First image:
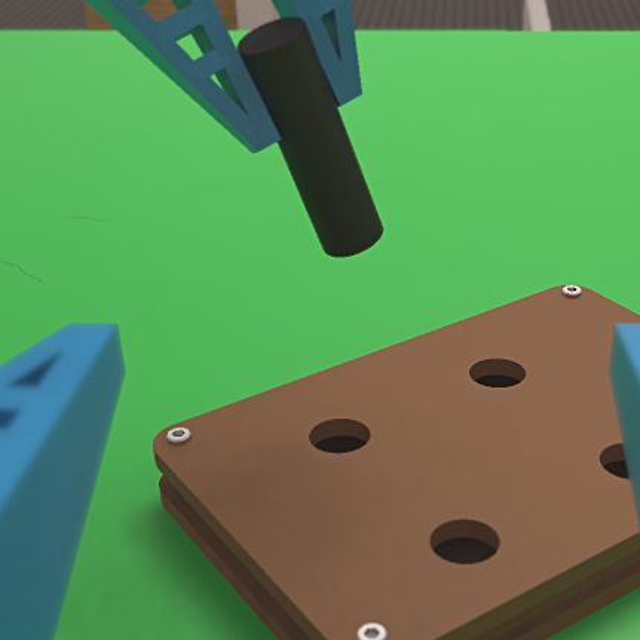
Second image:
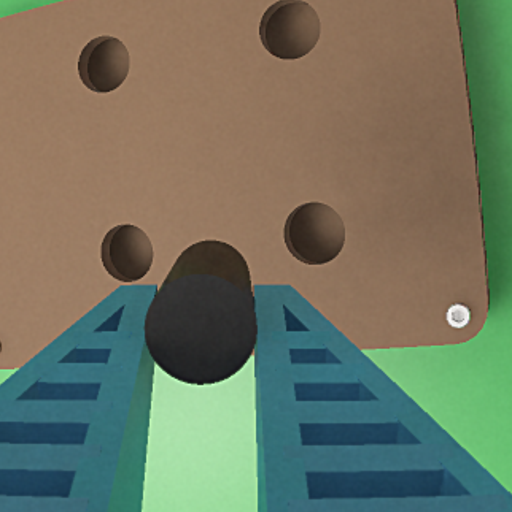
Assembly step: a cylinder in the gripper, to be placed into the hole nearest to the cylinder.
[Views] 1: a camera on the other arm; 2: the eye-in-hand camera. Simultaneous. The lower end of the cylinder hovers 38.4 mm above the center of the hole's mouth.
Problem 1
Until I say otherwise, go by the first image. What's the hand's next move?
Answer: Swing the cylinder's tail end 17° right and 8° away from the camera, pivoting on its leading end. Move the cylinder 4.2 mm left and 6.5 mm towards the camera. Then slide it straight in.
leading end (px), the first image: (353, 237)
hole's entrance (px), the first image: (339, 435)
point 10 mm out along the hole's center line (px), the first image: (337, 391)
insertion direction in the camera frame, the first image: [0.01, 0.84, 0.54]
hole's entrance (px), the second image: (314, 233)
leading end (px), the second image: (210, 278)
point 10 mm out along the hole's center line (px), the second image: (301, 237)
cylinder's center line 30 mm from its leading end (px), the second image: (203, 313)
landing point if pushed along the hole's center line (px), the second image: (280, 254)
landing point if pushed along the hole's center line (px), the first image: (360, 415)
